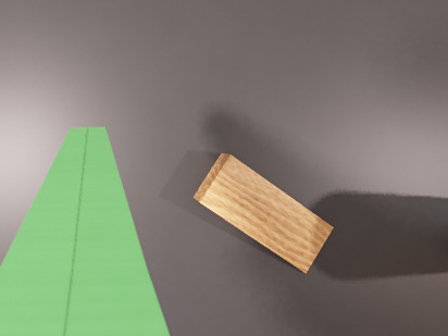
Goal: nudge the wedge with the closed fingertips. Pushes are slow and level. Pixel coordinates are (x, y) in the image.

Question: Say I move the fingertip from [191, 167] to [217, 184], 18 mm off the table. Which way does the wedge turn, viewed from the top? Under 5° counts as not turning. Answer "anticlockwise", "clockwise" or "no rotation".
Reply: no rotation

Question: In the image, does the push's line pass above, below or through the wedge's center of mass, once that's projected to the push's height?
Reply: Through it

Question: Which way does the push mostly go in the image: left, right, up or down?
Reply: right
